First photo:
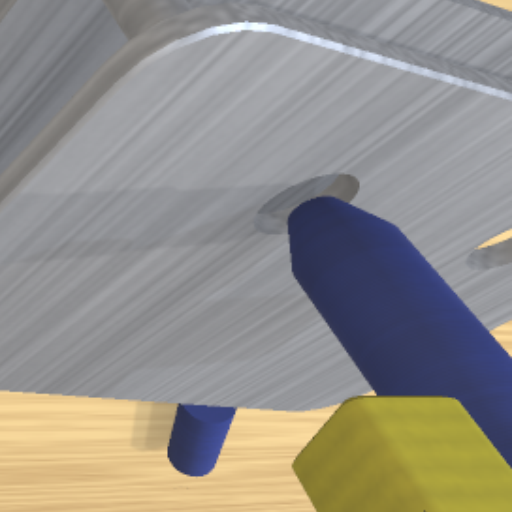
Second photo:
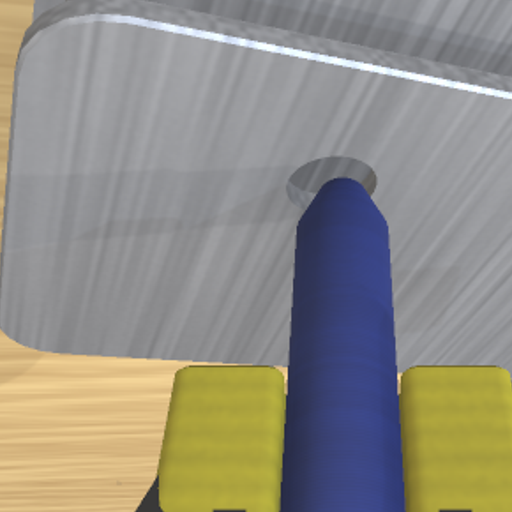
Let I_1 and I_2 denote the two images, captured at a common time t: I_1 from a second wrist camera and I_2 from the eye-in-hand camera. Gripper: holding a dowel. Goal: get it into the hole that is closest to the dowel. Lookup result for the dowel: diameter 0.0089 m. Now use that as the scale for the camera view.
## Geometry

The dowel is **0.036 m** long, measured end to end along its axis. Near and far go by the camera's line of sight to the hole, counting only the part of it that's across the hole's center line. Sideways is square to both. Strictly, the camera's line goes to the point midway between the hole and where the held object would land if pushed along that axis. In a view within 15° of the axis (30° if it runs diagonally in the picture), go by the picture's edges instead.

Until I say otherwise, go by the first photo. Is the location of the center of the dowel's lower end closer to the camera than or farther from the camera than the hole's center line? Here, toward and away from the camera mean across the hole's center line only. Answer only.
farther
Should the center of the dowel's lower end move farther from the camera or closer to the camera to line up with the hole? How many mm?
1 mm closer
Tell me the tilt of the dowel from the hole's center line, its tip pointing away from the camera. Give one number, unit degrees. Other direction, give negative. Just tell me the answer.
+11
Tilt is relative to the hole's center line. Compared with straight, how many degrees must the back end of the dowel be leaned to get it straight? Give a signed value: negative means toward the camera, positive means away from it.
+11°
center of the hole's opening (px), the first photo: (305, 205)
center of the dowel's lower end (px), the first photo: (314, 214)
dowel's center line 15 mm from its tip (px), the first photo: (412, 339)
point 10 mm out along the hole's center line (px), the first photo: (368, 294)
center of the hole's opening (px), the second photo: (331, 186)
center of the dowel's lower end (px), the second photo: (342, 194)
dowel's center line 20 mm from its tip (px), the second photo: (342, 360)
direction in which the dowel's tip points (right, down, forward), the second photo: [0.00, -0.67, 0.75]
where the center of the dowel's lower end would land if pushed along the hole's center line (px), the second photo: (341, 190)
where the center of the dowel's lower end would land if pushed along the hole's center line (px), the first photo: (311, 209)
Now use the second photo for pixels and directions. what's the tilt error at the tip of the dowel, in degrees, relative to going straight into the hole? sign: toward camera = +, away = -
-10°
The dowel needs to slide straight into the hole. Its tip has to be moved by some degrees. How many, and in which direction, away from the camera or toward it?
10 degrees, toward the camera.
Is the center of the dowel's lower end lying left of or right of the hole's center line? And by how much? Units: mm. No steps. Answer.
1 mm right
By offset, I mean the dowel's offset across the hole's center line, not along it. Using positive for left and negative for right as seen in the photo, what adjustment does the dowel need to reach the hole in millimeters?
+1 mm
